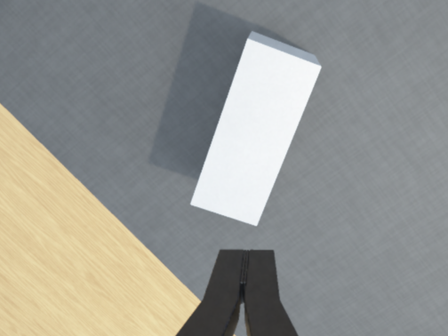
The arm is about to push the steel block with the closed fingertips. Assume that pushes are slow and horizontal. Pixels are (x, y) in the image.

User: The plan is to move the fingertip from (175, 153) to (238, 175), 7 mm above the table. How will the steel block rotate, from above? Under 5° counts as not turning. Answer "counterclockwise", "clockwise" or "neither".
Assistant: counterclockwise
